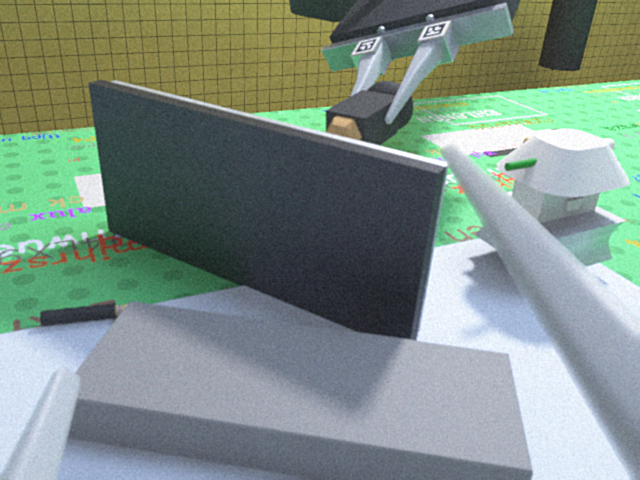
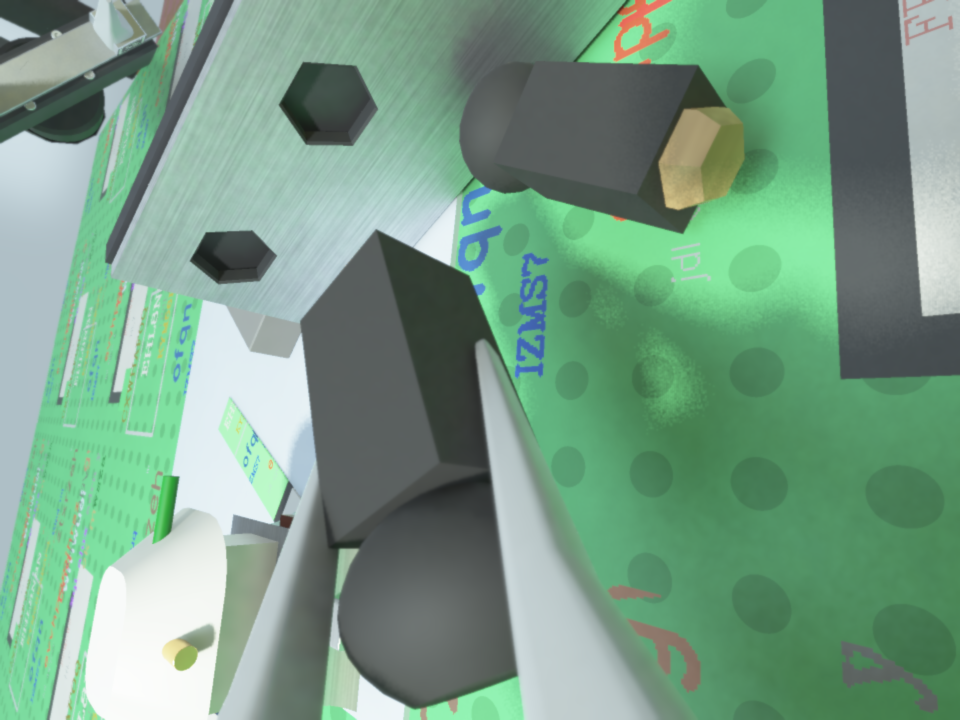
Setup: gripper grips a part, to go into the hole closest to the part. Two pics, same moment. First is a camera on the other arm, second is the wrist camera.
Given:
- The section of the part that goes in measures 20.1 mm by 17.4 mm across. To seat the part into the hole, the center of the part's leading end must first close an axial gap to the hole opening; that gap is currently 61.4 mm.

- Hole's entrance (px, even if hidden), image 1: (271, 178)
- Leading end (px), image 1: (338, 137)
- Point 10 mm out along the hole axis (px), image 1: (284, 171)
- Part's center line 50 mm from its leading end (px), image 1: (380, 110)
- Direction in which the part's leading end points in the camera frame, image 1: [-0.52, 0.44, -0.73]
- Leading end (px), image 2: (379, 271)
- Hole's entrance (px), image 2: (330, 107)
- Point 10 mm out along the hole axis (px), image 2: (337, 129)
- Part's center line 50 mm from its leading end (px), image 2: (443, 520)
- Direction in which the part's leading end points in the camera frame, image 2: [-0.29, -0.78, 0.55]
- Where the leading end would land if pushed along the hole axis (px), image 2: (324, 98)
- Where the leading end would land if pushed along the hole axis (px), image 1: (269, 172)

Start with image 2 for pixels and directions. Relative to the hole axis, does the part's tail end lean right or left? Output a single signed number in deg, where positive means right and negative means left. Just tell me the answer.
-2

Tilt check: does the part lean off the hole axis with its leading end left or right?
Right

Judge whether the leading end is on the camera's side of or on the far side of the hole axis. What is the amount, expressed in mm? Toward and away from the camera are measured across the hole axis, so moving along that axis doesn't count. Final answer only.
Camera's side, 2.6 mm

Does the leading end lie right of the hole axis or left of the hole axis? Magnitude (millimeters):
Left, 0.7 mm

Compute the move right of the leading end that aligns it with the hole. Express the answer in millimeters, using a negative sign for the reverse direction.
0.7

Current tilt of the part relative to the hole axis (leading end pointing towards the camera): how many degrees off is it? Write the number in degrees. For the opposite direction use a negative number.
-3
